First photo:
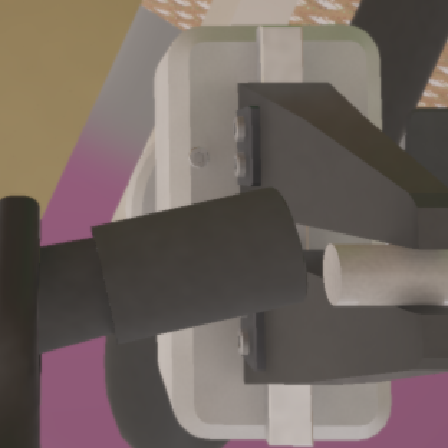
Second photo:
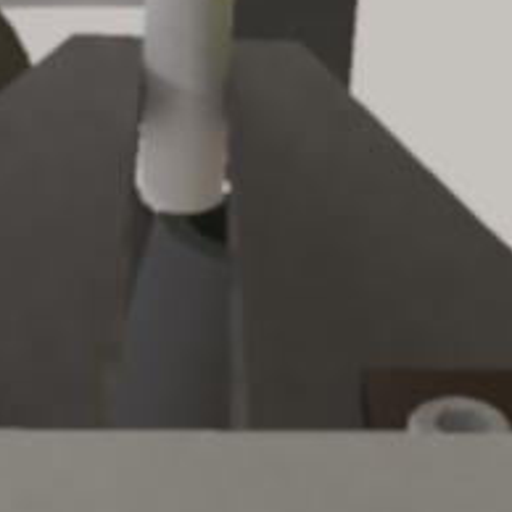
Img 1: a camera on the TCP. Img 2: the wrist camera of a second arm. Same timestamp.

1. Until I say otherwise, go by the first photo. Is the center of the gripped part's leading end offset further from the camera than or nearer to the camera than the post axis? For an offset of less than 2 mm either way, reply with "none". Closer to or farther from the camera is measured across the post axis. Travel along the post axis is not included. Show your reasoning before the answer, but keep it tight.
Leading end at (287, 243), post at (332, 274)
Gap along the axis ≈ 8.0 mm
Pushed straight on, it lands at (348, 243)
Its miss has a component of 18.5 px nearer to the camera
Scale that way ≈ 2.32 px/mm
Offset = 18.5 / 2.32 = 8.0 mm
=> Nearer
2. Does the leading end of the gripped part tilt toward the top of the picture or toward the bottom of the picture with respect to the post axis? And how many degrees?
Up, 12°
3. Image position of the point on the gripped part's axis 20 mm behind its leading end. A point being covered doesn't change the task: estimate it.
(136, 277)
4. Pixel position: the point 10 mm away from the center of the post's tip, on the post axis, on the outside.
(259, 274)
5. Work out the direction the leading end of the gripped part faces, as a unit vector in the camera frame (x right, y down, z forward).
[0.98, -0.22, 0.02]
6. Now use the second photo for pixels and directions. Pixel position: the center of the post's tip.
(182, 192)
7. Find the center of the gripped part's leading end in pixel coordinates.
(226, 224)
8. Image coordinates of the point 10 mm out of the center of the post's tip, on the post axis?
(179, 276)
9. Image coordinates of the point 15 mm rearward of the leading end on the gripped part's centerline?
(192, 336)
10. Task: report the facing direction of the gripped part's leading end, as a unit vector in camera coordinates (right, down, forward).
[0.30, -0.87, -0.39]
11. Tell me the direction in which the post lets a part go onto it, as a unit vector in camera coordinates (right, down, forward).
[0.10, -0.89, -0.44]
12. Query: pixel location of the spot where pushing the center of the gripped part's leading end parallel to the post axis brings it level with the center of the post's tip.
(230, 159)
